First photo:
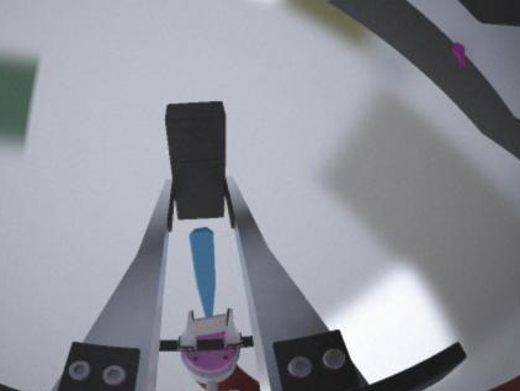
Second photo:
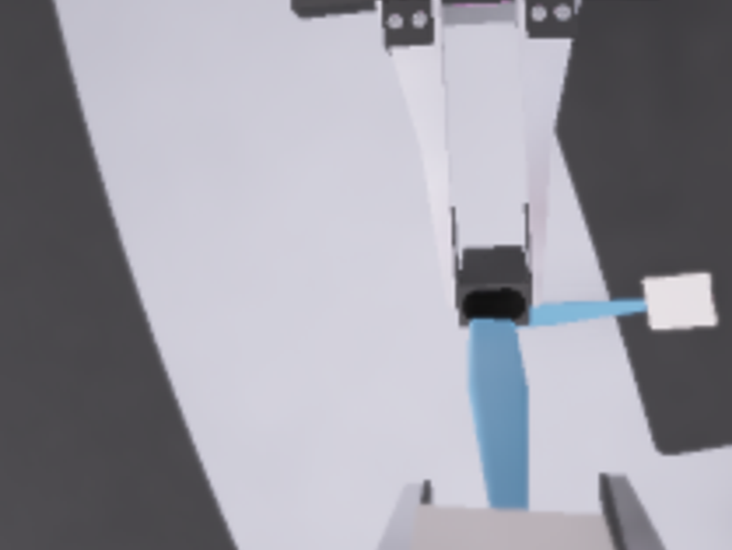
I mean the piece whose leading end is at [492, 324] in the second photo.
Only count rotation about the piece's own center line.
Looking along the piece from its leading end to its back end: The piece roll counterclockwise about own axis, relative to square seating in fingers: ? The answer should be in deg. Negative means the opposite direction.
7.2

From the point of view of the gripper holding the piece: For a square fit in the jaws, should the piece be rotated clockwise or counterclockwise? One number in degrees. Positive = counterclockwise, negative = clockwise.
7.2
